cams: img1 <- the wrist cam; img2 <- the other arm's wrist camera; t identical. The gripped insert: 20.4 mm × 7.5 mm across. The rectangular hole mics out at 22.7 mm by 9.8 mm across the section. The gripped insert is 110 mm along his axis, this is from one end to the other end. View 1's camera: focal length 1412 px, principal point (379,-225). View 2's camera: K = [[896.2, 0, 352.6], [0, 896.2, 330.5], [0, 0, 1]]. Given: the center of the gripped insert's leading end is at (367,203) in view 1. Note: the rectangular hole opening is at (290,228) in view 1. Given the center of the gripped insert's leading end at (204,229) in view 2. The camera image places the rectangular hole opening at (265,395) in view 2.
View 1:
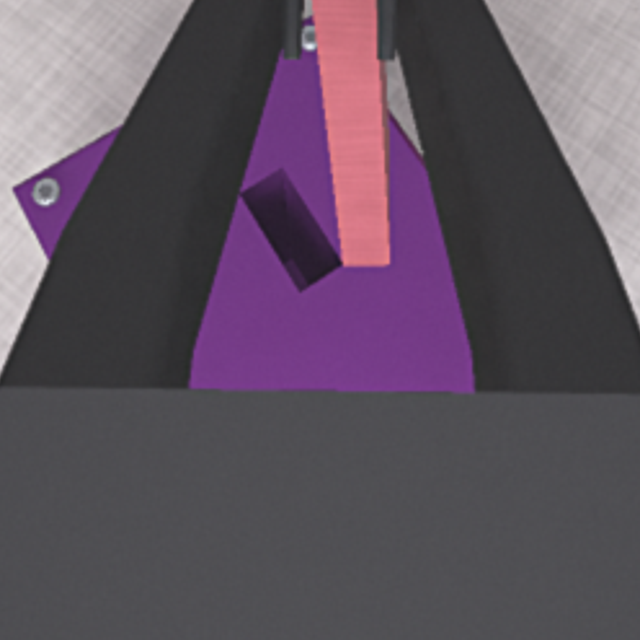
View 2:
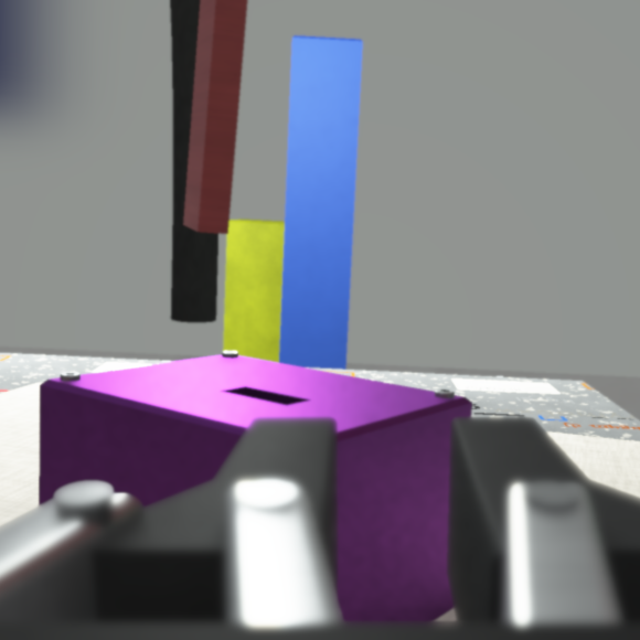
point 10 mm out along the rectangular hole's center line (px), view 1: (288,209)
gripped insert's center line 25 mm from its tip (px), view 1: (361,133)
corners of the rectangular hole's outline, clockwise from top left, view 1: (238,193), (282,167), (344,264), (299,293)
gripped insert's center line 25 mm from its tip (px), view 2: (212,129)
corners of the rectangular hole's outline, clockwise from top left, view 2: (219,391), (245,386), (311,400), (286,405)
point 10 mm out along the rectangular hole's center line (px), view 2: (266,356)
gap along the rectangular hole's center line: 41.1 mm
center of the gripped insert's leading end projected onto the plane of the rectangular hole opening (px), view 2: (200,388)
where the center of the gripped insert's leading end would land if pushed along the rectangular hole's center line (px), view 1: (366,285)
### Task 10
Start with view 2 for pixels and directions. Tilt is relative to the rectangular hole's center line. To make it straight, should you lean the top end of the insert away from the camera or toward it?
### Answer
away
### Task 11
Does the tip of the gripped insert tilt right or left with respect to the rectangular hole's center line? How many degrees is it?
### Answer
3° left
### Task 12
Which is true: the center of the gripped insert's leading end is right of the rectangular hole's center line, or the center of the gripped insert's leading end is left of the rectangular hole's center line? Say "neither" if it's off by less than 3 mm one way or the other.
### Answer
left
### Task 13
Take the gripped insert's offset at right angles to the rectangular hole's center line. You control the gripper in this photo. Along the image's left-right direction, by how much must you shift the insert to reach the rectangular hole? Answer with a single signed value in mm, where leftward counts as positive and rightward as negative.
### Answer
-16.6 mm
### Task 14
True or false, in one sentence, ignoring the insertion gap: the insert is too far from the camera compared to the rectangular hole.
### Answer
True, it is too far from the camera.
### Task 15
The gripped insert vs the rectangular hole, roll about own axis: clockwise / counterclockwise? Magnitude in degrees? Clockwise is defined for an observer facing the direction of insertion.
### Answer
34° clockwise
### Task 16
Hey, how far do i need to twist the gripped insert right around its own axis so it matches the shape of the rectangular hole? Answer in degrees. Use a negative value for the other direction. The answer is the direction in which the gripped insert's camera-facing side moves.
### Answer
+34
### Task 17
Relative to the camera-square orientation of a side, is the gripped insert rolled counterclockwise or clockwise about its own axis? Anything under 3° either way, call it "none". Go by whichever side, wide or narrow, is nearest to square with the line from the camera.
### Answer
counterclockwise
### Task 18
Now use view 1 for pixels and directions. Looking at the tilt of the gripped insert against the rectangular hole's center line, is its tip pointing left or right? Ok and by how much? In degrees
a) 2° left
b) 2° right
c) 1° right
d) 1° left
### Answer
b
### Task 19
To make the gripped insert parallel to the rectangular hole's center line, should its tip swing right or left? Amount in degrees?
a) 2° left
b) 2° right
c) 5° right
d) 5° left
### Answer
a
